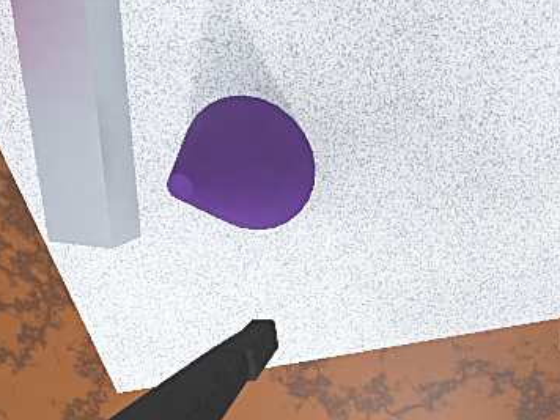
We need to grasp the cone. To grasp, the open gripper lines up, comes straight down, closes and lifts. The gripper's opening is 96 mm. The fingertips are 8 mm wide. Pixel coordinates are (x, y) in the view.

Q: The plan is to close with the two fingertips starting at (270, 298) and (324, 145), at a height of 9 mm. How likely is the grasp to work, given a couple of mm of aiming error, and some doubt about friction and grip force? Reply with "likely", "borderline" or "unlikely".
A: unlikely
